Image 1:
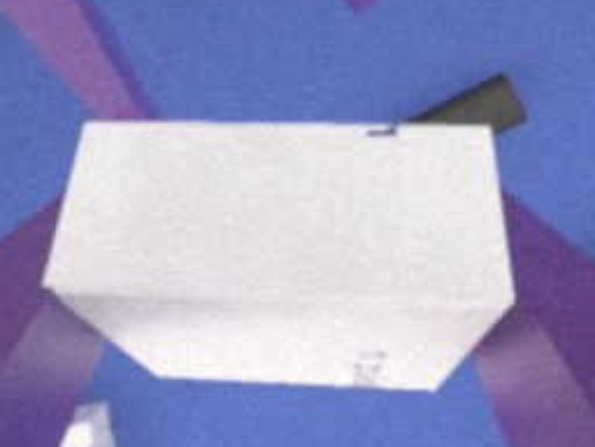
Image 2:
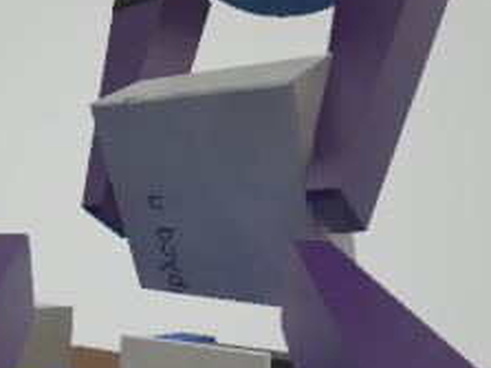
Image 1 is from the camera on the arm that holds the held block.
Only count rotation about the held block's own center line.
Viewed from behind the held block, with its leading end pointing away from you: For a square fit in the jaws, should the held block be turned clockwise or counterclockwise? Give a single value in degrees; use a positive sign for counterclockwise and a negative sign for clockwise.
-3.7

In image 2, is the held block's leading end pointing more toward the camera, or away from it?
Toward
